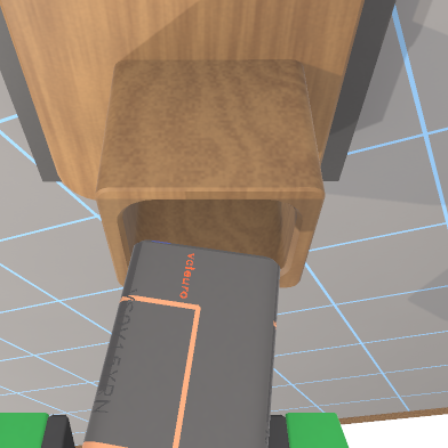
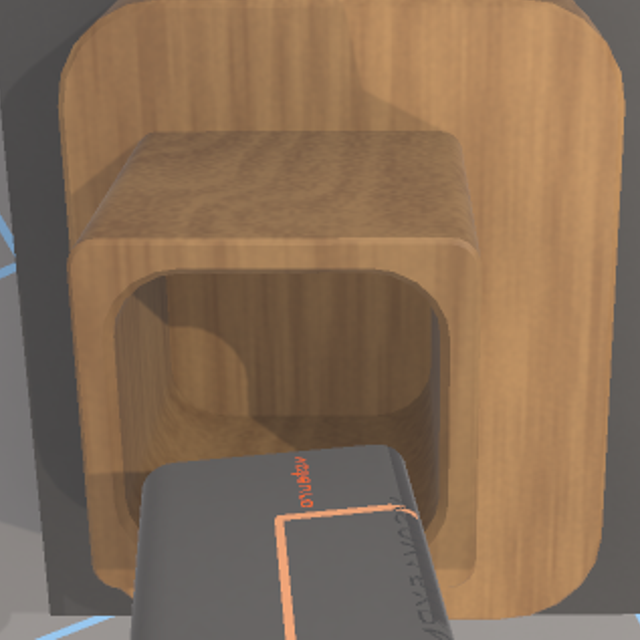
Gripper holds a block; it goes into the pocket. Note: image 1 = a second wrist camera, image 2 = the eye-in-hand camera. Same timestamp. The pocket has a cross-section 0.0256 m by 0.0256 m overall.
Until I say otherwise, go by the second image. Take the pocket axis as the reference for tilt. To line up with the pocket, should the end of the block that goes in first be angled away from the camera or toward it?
toward

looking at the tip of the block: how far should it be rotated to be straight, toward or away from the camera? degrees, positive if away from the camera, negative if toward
-2°

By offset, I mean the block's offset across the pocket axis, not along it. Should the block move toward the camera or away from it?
toward

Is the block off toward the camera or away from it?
away

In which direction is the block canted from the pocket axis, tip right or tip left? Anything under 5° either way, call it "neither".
left

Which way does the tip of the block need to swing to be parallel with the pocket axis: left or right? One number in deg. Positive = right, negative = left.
9
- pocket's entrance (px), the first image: (209, 245)
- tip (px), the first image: (206, 277)
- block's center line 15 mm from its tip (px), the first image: (187, 394)
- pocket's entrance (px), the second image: (278, 424)
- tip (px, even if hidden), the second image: (278, 560)
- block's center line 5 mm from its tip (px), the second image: (282, 607)
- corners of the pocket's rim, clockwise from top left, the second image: (106, 277), (441, 277), (438, 560), (127, 560)
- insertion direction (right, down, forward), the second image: [0.00, -0.27, 0.96]
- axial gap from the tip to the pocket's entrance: 8 mm
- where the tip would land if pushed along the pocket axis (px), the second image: (287, 491)
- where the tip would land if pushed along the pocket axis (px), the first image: (206, 225)
